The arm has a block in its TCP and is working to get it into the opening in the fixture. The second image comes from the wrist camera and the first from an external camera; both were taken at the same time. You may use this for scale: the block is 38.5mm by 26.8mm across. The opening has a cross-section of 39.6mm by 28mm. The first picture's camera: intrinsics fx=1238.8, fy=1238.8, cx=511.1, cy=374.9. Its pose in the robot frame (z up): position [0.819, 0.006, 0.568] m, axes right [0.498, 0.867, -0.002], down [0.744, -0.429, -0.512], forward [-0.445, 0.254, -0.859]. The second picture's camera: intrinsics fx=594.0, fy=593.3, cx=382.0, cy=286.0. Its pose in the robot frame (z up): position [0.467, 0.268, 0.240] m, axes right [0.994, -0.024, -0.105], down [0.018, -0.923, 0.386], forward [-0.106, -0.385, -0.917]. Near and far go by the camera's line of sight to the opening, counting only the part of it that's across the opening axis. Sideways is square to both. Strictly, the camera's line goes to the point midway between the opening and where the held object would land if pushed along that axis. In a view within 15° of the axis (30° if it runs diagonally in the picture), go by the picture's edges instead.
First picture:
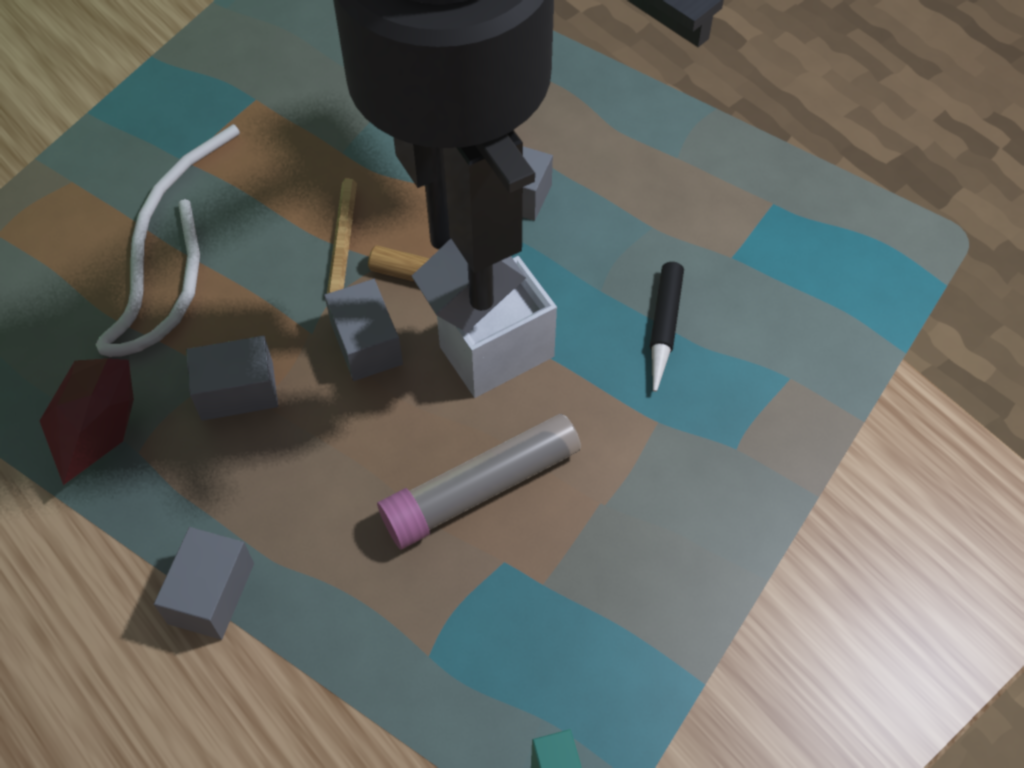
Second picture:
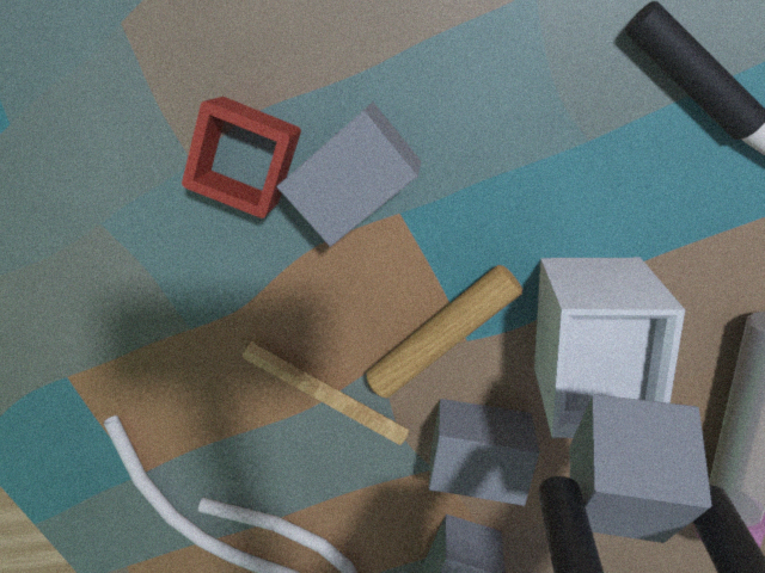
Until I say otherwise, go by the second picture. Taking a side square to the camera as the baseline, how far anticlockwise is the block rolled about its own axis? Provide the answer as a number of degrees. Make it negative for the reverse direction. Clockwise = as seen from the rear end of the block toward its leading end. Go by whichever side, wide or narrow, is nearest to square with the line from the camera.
-14

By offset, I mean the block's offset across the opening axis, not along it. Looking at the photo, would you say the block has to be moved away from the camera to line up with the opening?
No

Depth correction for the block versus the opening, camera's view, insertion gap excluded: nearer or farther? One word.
nearer

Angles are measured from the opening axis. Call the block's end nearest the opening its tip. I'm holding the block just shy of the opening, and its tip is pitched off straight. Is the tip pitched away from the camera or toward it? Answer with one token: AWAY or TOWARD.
TOWARD

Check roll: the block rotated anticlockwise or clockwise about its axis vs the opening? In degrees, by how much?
Clockwise, 2°

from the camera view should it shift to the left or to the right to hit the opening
to the right

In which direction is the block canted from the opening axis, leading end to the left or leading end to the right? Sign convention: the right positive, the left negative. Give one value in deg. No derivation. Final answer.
19
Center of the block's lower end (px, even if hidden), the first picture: [483, 286]
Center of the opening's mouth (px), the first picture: [495, 301]
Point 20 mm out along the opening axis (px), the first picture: [495, 277]
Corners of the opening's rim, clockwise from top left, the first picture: [445, 299], [515, 264], [545, 304], [475, 340]
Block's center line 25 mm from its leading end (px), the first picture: [454, 268]
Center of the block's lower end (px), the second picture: [627, 427]
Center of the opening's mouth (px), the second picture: [614, 377]
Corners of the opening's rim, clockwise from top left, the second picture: [573, 320], [669, 321], [652, 430], [564, 428]
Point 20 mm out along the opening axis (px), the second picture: [632, 413]
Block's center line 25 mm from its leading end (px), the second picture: [632, 514]
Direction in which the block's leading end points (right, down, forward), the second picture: [0.18, -0.81, 0.56]
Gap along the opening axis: 17.6 mm
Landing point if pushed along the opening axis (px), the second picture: [612, 394]
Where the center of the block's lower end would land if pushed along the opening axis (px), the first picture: [484, 307]

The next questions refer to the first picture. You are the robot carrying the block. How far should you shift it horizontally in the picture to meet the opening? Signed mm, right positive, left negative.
+5.4 mm

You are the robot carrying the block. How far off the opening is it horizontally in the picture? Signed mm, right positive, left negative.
-5.4 mm
